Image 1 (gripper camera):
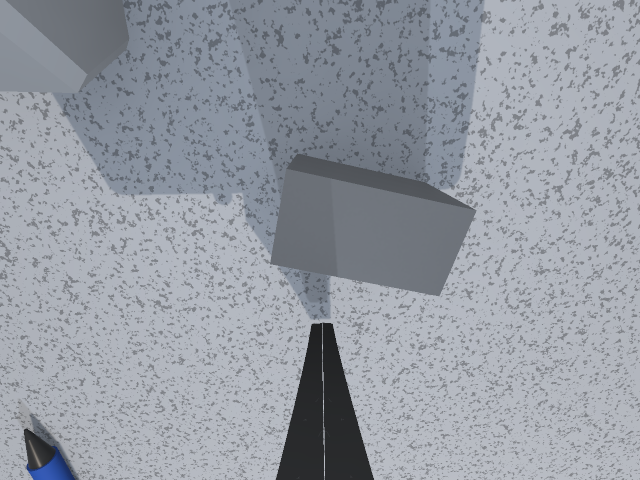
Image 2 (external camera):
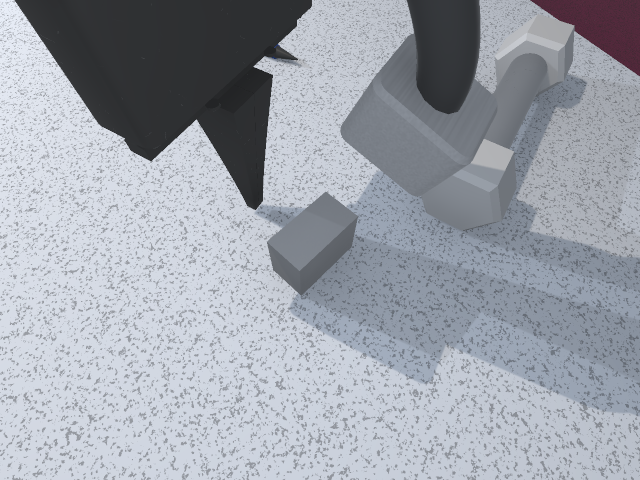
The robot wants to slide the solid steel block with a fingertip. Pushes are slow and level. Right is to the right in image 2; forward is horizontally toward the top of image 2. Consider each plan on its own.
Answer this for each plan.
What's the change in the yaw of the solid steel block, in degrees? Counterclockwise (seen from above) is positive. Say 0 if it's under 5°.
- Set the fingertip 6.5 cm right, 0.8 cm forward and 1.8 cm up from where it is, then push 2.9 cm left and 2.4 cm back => 17
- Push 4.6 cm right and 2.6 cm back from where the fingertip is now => -50
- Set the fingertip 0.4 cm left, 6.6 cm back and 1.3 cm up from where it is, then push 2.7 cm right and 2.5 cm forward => 0
